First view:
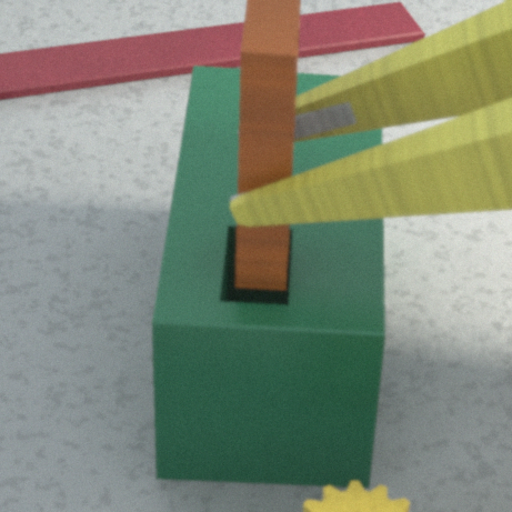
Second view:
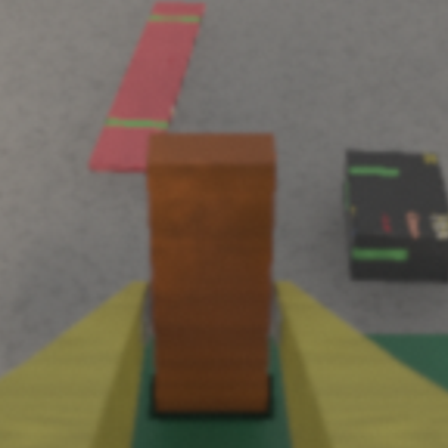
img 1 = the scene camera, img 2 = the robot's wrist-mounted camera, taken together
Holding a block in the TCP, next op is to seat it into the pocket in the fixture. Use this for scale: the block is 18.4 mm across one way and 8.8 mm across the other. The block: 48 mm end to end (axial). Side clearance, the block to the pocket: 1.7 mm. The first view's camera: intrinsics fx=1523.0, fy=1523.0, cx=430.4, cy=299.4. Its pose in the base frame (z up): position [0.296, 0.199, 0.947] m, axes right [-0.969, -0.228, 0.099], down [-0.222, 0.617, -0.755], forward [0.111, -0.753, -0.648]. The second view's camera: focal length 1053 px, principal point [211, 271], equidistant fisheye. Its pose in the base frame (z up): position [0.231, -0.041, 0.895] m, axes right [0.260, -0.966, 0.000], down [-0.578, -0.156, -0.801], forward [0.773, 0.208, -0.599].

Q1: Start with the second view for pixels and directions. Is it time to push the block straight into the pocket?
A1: Yes. It's lined up and straight, so push it straight in.
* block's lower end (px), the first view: [263, 256]
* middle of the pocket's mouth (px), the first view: [257, 264]
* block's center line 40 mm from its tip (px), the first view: [270, 67]
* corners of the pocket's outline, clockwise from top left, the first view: [228, 225], [293, 229], [288, 305], [219, 301]
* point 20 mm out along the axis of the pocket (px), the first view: [260, 175]
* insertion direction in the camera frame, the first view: [-0.10, 0.75, 0.65]
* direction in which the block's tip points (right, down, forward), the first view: [-0.10, 0.75, 0.65]
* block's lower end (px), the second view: [211, 391]
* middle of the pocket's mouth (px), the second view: [211, 396]
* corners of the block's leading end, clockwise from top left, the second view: [158, 374], [264, 374], [266, 409], [156, 409]
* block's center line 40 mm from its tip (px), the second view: [211, 195]
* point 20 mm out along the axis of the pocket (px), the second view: [211, 307]
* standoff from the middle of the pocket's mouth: 2.1 mm
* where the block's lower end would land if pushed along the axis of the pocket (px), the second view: [211, 400]
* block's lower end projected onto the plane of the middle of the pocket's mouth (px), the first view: [263, 264]
